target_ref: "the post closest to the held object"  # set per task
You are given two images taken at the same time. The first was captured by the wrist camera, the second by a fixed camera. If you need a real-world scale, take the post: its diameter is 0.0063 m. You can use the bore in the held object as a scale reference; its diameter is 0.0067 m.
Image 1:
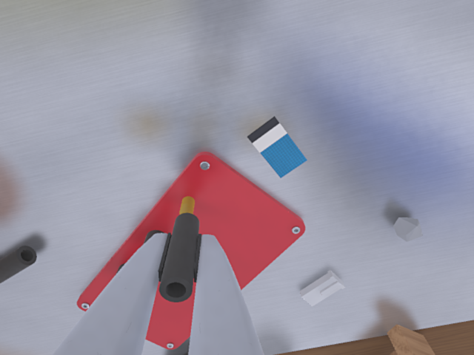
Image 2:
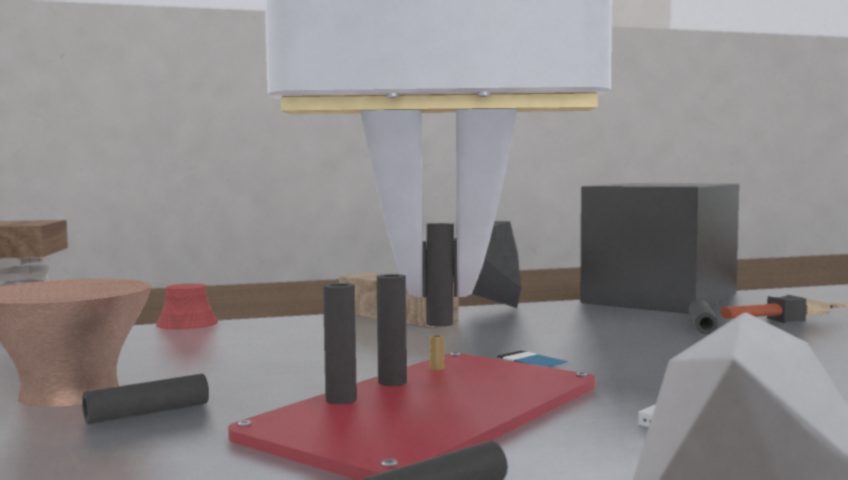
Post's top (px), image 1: (185, 216)
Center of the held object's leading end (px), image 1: (187, 223)
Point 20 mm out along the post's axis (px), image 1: (180, 244)
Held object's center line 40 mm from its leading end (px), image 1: (175, 289)
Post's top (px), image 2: (436, 336)
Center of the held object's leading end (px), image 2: (439, 324)
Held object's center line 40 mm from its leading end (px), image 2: (440, 224)
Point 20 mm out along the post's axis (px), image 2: (436, 286)
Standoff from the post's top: 4.8 mm
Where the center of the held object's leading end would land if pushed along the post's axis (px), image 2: (439, 336)
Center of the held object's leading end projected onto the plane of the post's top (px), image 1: (188, 216)
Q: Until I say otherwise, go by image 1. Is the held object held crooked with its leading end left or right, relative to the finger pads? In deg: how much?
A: Left, 1°
